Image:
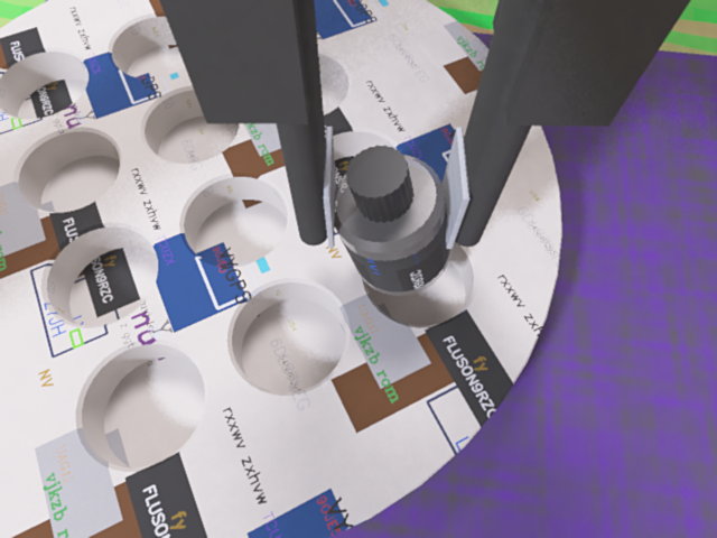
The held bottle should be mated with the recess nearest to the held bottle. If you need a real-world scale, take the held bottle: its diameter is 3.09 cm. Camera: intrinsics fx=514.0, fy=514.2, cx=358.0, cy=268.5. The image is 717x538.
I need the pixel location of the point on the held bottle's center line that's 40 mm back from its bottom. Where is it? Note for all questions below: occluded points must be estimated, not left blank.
(380, 183)
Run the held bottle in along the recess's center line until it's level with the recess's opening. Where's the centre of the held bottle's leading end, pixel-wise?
(401, 261)
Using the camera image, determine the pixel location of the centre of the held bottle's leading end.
(402, 253)
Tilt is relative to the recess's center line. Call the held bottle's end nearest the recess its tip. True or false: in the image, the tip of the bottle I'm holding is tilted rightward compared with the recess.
True
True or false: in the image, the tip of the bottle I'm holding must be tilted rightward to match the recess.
False
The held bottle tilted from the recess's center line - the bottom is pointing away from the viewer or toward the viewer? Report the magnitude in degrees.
Away, 3 degrees
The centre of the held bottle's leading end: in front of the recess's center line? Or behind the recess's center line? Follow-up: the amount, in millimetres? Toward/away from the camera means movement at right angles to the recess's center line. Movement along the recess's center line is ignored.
Behind, 2.8 mm
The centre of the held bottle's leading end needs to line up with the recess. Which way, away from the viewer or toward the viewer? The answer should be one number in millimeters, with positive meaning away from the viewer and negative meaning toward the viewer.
-2.8
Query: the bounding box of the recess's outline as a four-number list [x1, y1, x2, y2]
[365, 225, 474, 324]
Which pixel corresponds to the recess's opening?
(419, 272)
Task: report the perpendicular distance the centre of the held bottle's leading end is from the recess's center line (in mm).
7.3 mm
